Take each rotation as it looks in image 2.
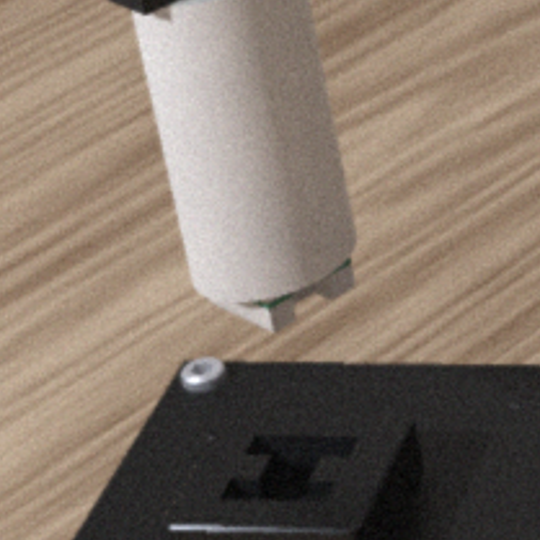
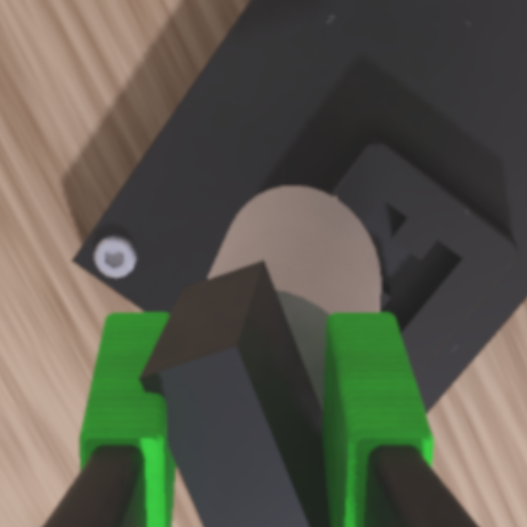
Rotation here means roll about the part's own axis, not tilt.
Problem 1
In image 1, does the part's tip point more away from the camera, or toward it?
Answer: away
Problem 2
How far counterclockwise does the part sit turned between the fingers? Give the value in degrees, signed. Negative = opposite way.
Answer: 21.4
